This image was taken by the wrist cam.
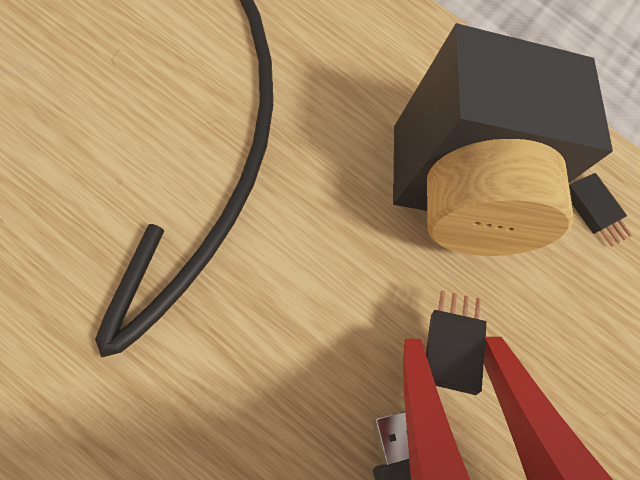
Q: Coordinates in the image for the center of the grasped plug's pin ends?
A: (460, 295)
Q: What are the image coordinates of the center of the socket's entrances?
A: (493, 226)
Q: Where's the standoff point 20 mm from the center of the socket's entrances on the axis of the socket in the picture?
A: (498, 293)
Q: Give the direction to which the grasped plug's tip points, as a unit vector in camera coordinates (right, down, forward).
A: [0.23, -0.85, 0.48]
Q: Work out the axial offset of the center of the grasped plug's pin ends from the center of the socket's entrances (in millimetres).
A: 17.0 mm
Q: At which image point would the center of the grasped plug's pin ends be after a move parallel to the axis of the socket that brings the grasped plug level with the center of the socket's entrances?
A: (458, 243)
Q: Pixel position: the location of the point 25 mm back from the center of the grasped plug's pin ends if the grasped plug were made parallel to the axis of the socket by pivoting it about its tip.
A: (464, 382)
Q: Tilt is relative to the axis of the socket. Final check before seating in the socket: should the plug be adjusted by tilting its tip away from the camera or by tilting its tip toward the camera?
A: It should be adjusted by tilting its tip 8° toward the camera.
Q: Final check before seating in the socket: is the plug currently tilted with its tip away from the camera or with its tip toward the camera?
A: It is tilted with its tip 8° away from the camera.
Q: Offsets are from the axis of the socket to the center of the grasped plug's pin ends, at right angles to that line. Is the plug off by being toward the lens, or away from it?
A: Away from the lens, 10.3 mm.
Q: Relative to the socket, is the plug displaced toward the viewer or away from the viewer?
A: Away from the viewer
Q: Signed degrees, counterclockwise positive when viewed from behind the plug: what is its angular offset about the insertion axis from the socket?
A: +13
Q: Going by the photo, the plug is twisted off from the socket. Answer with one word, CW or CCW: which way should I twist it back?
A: CW
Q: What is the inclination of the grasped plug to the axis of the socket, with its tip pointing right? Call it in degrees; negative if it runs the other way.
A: 7
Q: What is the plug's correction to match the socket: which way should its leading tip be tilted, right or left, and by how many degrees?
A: Left, 7 degrees
